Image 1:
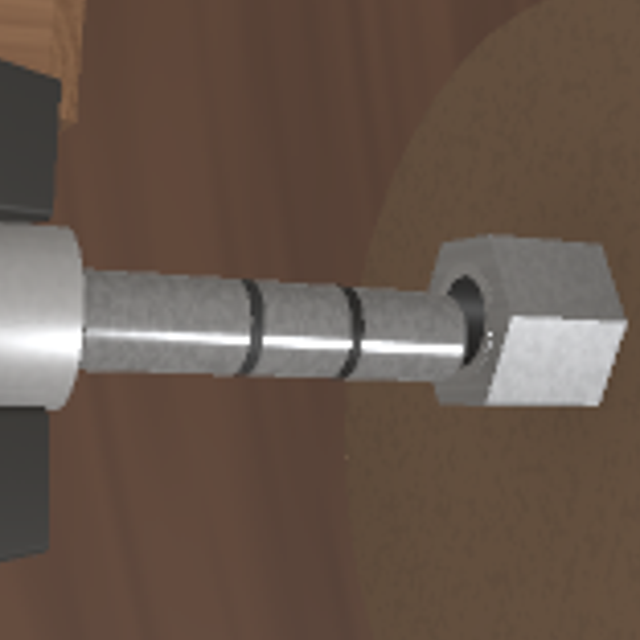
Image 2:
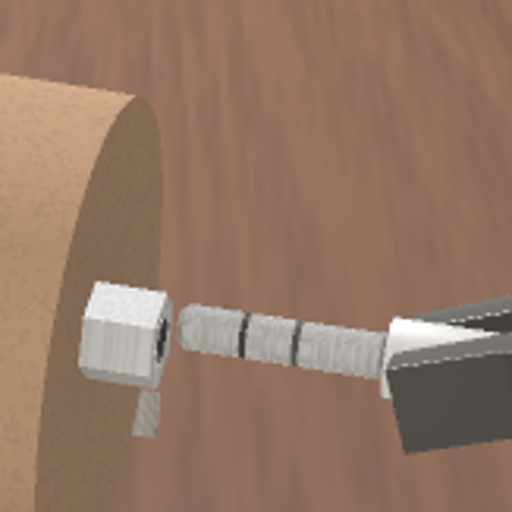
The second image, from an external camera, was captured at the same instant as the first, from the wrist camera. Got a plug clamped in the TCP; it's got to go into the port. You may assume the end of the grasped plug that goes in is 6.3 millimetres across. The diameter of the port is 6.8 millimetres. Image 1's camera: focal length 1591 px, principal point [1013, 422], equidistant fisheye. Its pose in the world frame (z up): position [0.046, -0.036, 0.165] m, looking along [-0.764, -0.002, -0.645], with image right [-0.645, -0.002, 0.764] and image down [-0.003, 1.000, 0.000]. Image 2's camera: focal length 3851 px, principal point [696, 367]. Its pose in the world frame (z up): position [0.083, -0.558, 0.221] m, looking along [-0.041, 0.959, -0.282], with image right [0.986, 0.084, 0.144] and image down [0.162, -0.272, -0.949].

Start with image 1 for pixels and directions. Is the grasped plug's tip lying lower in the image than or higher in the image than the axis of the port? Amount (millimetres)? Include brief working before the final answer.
Tip at [453, 338], port at [462, 321]
Gap along the axis ≈ 2.1 mm
Pushed straight in, it lands at [478, 339]
Its miss has a component of 17.3 px toward the bottom of the picture
Scale that way ≈ 13.59 px/mm
Offset = 17.3 / 13.59 = 1.3 mm
Final answer: Lower, 1.3 mm
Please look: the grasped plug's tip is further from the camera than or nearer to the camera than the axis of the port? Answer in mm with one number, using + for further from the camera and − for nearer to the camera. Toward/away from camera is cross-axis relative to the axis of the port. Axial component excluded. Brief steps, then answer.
Image 1: tip at [453, 338], port at [462, 321]
Image 2: tip at [180, 325], port at [161, 341]
Let g be the gap along the axis, d the offset away from image 1's camera, and s the offset downward in image 1
s ≈ 1.3 mm
In image 1 it looks 0.7 mm out along the axis: 0.87 g + 0.5 d = 0.7
In image 2 it looks -2.6 mm across the axis (down is positive): 0.97 d - 0.23 s = -2.6
Solving: g = 2.2 mm, d = -2.4 mm
Final answer: -2.4
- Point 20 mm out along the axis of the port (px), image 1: [215, 310]
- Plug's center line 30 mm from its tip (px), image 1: [58, 318]
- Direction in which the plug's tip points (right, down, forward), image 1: [0.63, 0.01, 0.77]
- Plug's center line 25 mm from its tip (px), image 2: [354, 352]
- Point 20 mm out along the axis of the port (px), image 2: [301, 364]
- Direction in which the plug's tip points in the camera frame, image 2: [-0.99, -0.15, 0.06]
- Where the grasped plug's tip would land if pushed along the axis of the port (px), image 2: [165, 323]
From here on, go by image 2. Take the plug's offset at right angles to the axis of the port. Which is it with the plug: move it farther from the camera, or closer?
Move it closer to the camera, 0.7 mm.
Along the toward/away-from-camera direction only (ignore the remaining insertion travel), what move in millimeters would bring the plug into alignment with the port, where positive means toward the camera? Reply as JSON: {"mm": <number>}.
{"mm": 0.7}
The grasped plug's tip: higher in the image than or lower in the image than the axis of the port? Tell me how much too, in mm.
Higher, 2.6 mm
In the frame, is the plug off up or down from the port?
up
